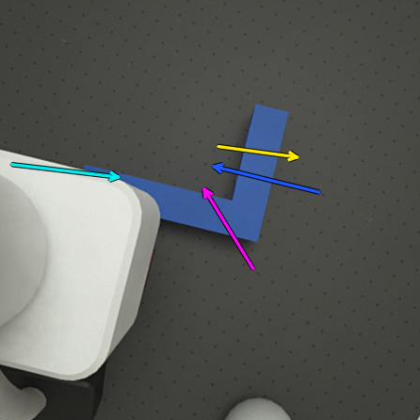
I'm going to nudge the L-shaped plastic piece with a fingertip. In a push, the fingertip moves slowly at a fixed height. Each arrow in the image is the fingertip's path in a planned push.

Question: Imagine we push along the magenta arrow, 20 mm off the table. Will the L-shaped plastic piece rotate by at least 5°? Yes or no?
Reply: Yes
